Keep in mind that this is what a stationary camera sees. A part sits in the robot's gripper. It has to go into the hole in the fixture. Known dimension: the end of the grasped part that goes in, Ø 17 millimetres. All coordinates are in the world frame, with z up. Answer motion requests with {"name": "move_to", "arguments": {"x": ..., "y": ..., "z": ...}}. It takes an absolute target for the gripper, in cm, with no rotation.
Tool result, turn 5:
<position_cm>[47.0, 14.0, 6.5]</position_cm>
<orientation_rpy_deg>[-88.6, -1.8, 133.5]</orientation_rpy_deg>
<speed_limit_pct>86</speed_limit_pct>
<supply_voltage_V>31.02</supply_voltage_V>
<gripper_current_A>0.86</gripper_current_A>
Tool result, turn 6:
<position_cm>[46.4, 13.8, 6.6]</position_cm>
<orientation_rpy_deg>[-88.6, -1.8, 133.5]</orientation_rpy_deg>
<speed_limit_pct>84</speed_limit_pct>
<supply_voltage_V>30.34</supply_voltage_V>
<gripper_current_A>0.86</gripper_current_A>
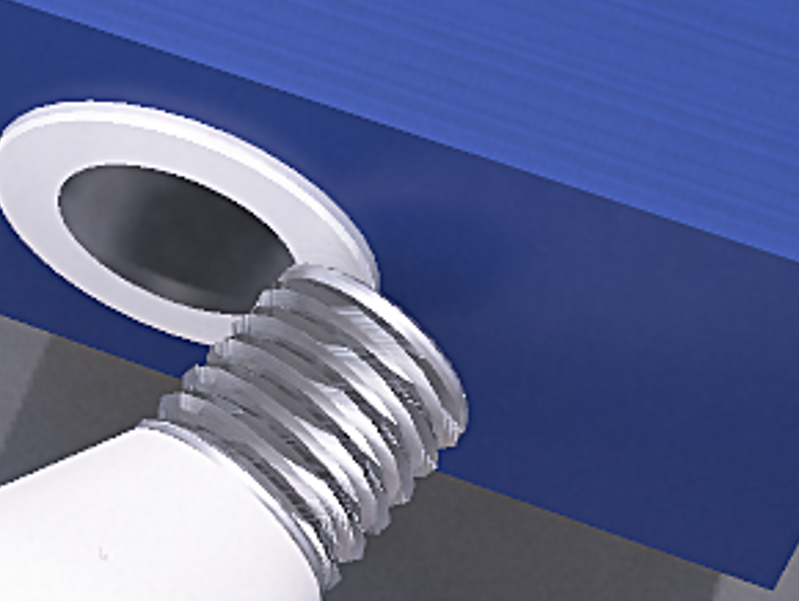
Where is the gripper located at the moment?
[46.4, 13.8, 6.6]
